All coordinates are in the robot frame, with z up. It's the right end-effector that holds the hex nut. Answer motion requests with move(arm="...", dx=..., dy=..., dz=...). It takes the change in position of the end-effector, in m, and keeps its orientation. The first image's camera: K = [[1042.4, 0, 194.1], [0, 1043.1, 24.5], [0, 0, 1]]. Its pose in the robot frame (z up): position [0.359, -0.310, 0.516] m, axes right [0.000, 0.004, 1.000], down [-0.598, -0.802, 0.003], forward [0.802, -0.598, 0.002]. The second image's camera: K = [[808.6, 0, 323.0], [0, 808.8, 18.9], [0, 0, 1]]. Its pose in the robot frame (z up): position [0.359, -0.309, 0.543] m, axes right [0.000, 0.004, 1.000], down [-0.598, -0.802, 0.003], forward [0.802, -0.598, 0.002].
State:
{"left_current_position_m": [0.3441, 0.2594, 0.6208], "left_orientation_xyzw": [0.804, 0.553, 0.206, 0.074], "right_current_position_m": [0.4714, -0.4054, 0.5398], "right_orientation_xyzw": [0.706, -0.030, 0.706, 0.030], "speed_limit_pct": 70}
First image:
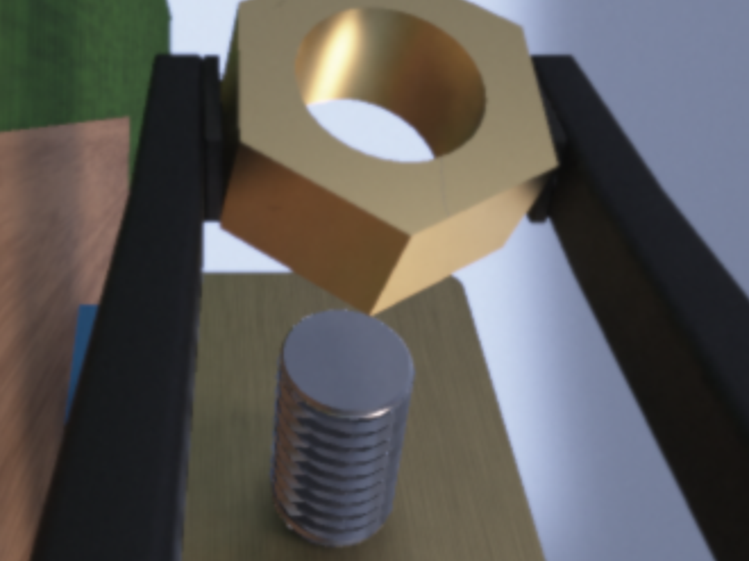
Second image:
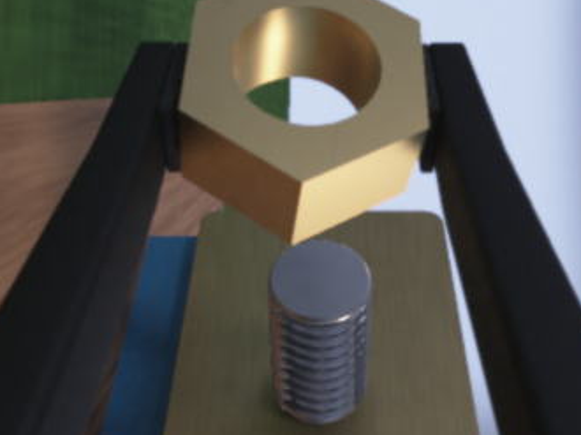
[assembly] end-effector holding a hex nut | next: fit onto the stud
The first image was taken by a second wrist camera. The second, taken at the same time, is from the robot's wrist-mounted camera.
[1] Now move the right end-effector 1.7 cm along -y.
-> move(arm="right", dx=0.0000, dy=-0.0170, dz=0.0000)
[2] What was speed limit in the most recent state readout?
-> 70%
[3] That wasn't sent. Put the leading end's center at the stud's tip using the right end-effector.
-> move(arm="right", dx=0.0055, dy=-0.0509, dz=0.0041)
